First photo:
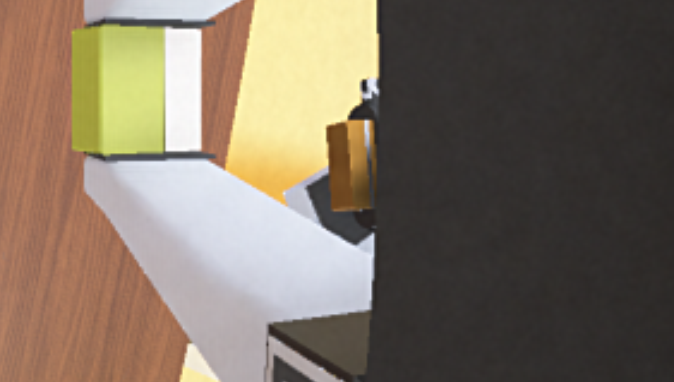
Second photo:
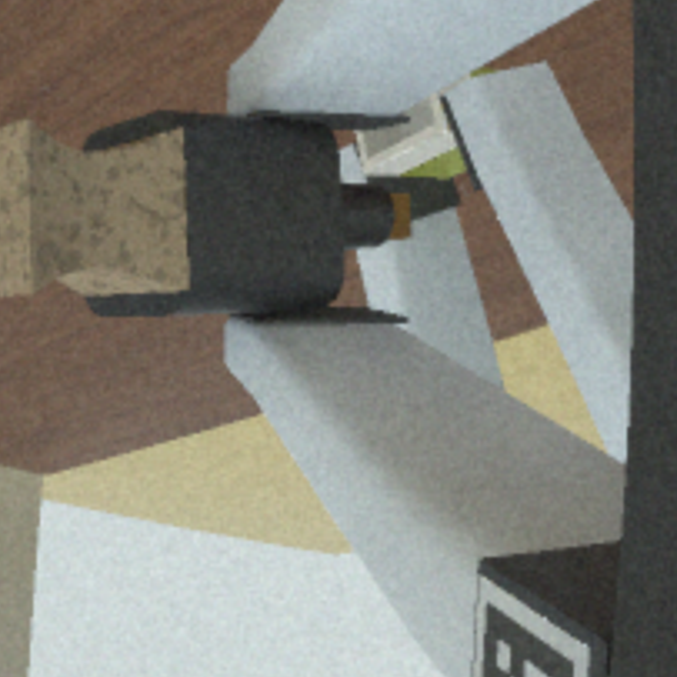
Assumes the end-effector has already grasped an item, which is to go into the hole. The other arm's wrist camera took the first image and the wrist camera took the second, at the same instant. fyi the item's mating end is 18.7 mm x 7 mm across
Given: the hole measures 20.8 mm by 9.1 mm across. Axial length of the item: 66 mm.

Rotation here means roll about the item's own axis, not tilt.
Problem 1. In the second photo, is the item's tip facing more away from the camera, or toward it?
away
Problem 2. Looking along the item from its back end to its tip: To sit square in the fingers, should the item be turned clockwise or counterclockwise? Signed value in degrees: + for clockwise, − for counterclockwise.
5.0
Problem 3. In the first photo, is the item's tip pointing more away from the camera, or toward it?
toward
